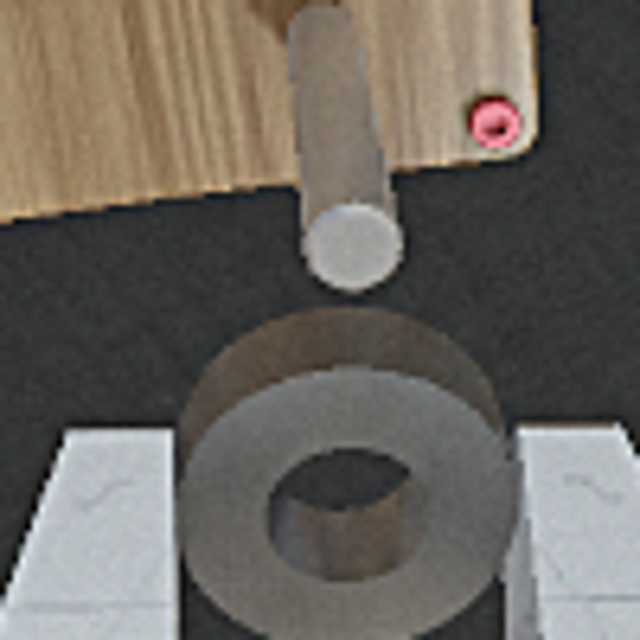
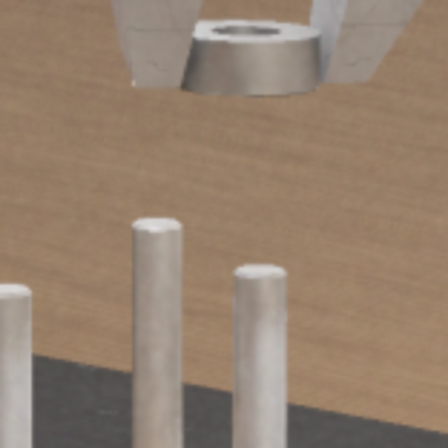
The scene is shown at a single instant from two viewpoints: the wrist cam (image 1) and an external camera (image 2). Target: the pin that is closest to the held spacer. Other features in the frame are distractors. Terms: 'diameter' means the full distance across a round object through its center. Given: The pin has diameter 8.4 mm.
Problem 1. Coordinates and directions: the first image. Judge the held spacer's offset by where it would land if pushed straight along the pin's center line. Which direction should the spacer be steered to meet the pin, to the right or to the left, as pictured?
It should be steered to the right.

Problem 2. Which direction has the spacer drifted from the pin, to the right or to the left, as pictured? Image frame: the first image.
It has drifted to the left.

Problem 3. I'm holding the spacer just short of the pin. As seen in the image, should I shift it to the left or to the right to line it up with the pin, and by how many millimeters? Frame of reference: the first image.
To the right, 2.8 mm
